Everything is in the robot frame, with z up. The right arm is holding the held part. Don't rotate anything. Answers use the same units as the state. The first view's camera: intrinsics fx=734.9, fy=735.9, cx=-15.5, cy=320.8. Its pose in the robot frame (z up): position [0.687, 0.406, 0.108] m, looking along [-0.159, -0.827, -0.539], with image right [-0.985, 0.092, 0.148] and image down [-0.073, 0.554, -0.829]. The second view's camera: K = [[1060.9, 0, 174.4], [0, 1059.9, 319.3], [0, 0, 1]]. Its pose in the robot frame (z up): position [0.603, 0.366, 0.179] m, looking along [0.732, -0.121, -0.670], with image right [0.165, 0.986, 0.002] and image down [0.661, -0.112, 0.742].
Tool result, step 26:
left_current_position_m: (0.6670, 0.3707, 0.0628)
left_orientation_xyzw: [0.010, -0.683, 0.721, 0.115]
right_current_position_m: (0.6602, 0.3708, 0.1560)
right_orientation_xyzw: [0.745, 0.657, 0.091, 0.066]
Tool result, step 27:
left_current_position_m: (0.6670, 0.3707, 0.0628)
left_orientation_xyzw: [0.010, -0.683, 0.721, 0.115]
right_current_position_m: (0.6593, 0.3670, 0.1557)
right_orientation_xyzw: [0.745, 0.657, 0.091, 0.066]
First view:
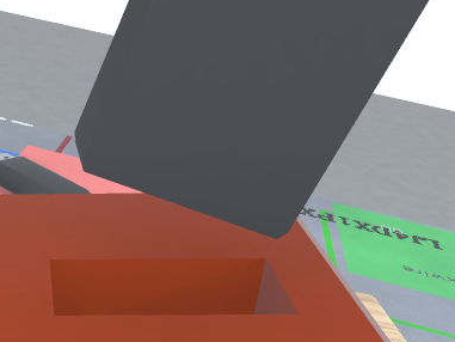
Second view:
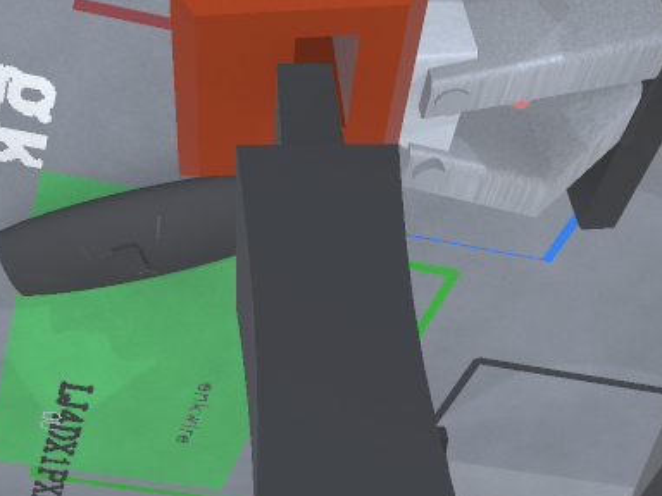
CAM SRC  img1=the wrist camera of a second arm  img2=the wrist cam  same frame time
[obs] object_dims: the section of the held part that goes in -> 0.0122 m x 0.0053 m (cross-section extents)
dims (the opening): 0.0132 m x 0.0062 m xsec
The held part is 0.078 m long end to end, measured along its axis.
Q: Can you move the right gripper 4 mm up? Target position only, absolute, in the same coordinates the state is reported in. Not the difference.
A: (0.6593, 0.3670, 0.1597)
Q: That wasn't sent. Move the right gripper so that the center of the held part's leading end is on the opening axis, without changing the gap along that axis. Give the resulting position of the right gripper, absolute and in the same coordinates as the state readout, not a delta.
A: (0.6599, 0.3696, 0.1556)
